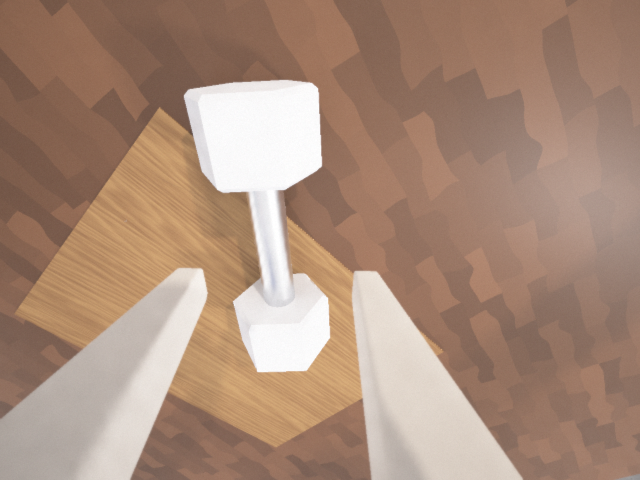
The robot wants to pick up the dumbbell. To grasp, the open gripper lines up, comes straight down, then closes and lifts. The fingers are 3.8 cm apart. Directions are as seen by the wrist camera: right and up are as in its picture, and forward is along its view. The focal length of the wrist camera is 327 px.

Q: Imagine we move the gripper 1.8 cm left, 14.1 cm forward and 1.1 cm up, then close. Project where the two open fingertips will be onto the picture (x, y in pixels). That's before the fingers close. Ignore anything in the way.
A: [251, 239] and [306, 240]

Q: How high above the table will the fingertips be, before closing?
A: 3.6 cm

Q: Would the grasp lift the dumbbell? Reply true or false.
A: false

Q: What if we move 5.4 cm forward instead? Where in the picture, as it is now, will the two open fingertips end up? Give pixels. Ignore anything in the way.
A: [250, 265] and [340, 266]

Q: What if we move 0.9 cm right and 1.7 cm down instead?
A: [240, 348] and [387, 350]

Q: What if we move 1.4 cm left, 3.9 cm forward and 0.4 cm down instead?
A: [204, 280] and [304, 281]

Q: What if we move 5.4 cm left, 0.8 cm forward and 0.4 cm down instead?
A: [22, 293] and [157, 295]
